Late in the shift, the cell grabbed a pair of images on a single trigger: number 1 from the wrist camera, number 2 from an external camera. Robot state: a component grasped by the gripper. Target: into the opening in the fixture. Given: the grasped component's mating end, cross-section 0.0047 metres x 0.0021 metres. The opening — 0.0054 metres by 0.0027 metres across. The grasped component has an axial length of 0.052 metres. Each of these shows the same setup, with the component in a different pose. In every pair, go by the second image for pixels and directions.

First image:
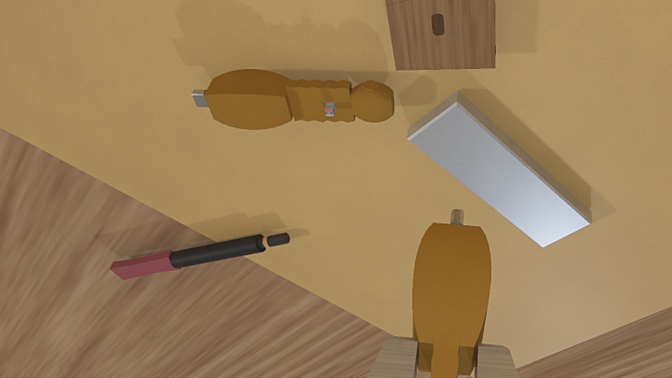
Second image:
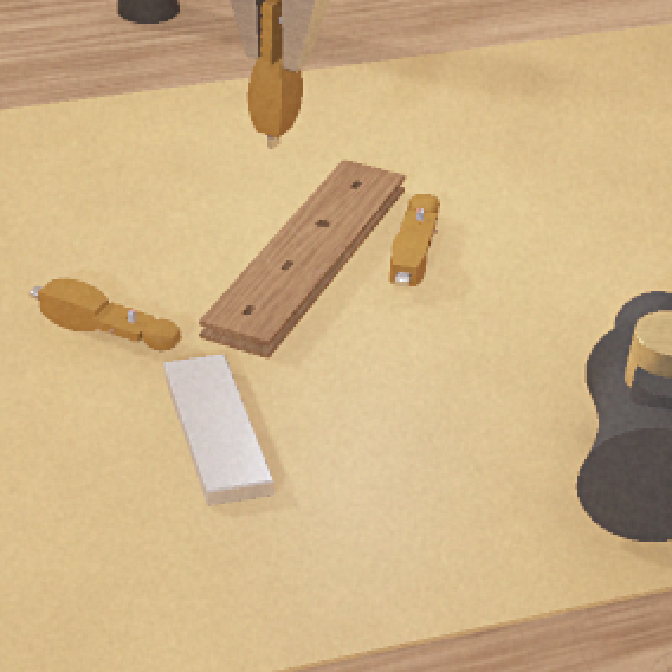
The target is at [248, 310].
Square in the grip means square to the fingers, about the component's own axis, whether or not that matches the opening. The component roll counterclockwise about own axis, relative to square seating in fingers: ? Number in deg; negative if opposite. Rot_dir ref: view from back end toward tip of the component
0
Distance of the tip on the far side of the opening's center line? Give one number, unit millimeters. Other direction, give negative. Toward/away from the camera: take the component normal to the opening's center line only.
-4
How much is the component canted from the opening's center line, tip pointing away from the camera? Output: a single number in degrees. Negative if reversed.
-1
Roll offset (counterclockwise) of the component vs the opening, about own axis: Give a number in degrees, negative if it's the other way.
-6
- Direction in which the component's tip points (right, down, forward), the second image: [-0.02, 0.72, 0.69]

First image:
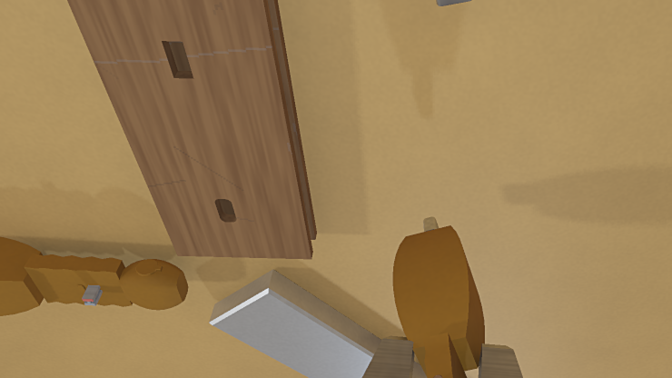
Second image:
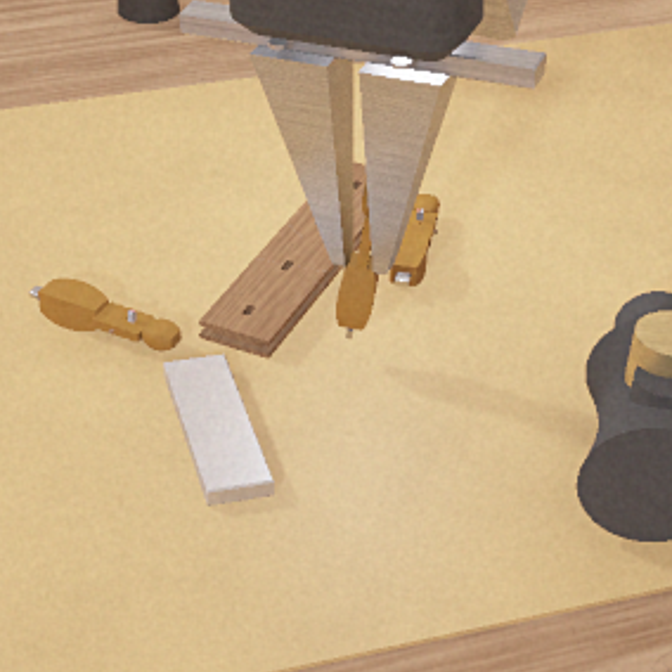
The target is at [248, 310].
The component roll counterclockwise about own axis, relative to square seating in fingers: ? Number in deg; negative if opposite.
17
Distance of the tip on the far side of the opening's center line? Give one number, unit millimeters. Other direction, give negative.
-14
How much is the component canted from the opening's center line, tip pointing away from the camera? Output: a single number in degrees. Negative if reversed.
-1
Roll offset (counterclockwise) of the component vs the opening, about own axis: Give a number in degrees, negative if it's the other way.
16
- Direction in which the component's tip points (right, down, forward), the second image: [-0.11, 0.71, 0.69]
